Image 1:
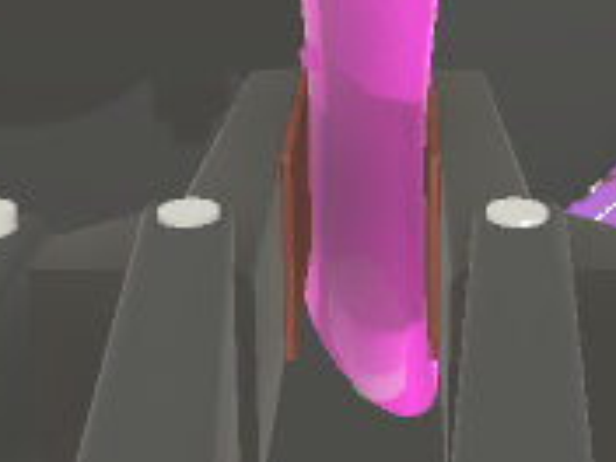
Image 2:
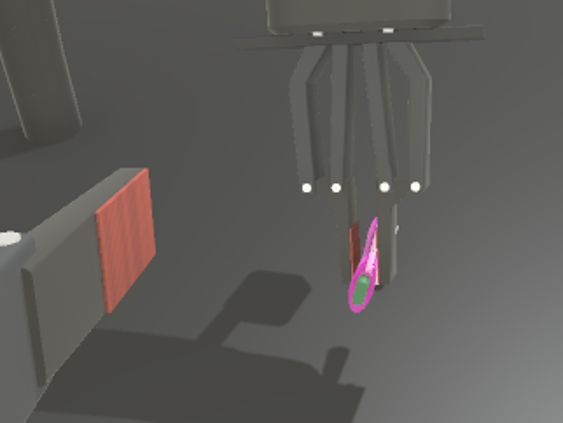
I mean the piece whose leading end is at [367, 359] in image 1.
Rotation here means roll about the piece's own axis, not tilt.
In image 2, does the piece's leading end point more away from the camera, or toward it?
toward

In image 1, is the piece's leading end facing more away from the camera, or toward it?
away

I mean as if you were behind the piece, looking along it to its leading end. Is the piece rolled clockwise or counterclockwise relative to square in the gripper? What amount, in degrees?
counterclockwise, 19°
